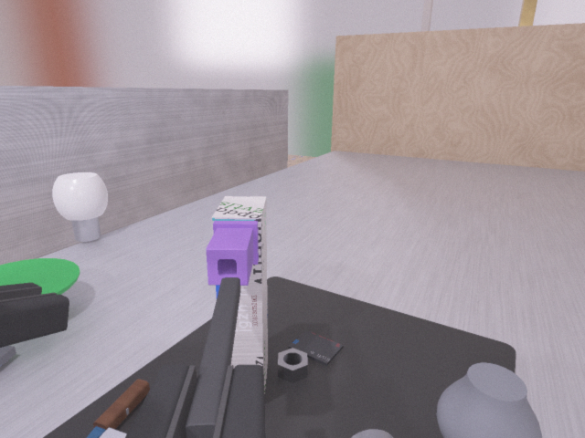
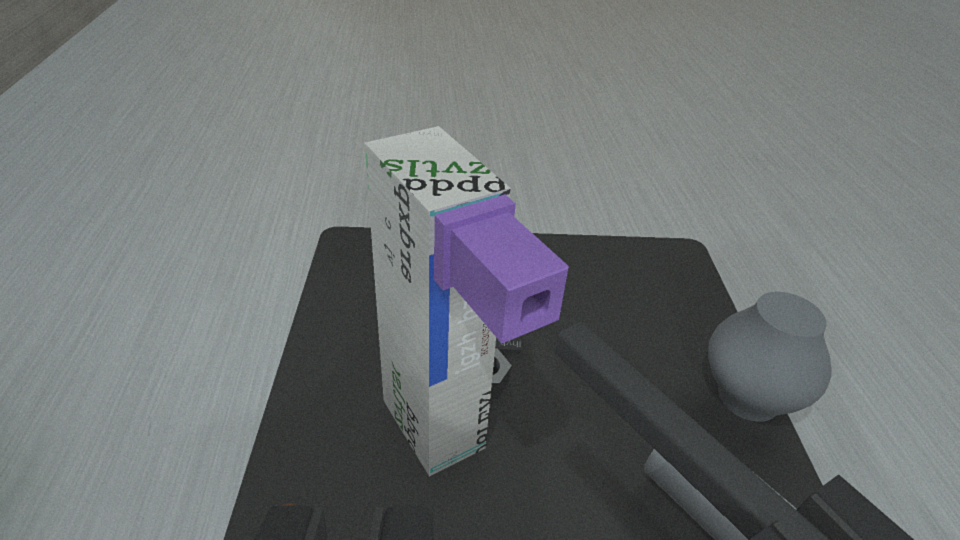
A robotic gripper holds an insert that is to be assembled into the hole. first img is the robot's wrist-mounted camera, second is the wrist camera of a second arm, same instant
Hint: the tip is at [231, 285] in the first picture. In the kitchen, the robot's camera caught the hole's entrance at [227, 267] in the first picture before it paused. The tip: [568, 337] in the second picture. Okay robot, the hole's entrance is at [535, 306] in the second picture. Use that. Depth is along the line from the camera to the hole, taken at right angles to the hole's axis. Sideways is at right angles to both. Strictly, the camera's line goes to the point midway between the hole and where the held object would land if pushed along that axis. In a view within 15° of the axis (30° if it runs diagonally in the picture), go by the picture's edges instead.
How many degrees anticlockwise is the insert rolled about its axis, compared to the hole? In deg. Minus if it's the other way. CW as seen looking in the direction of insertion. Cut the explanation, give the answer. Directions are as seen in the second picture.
1

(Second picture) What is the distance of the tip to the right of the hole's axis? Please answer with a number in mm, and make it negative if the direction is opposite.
0

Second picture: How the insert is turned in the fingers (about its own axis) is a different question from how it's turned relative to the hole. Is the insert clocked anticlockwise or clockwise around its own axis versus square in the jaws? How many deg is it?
0°

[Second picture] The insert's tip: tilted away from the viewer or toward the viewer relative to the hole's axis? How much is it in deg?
2° toward

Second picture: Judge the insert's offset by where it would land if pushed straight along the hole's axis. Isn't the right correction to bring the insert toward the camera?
Yes
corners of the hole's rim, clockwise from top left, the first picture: [217, 258], [236, 259], [237, 276], [218, 276]
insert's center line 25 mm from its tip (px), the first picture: [224, 320]
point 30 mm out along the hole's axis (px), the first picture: [213, 305]
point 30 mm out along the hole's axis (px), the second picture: [620, 393]
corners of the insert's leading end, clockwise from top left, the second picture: [557, 331], [582, 319], [578, 342], [553, 355]
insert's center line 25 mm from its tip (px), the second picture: [647, 410]
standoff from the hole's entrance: 9 mm
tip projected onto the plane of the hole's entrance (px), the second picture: [544, 312]
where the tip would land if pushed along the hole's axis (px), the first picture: [234, 274]

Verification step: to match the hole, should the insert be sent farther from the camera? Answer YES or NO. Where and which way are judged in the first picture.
NO

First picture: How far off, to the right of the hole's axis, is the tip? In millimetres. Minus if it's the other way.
4
